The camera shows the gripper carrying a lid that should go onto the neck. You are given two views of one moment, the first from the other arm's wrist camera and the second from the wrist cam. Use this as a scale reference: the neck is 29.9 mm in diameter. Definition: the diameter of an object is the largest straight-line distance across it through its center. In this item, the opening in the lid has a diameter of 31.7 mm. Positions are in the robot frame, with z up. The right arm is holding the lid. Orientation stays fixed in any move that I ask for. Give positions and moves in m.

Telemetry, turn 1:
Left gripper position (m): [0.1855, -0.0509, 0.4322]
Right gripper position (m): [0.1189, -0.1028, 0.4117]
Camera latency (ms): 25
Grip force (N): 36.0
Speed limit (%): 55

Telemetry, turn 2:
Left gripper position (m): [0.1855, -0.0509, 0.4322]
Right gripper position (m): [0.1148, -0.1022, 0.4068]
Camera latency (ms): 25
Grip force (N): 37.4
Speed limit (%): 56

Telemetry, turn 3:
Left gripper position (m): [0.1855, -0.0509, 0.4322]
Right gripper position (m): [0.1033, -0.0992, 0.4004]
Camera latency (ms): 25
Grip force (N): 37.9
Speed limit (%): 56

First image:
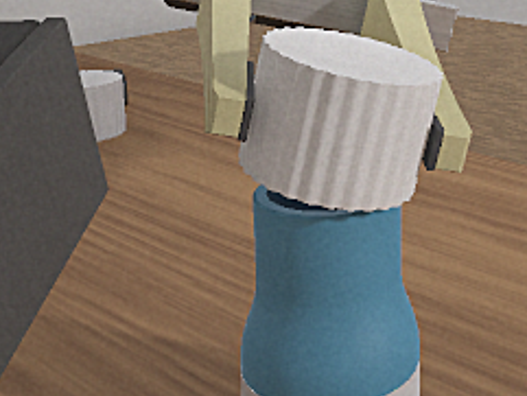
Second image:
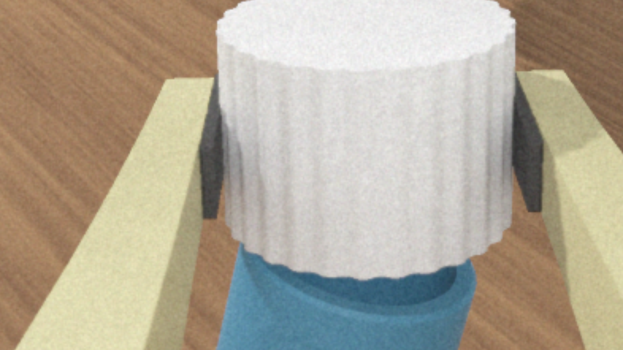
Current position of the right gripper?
[0.1033, -0.0992, 0.4004]
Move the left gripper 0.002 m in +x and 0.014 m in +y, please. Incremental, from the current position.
[0.0020, 0.0140, 0.0000]
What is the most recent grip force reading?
37.9 N
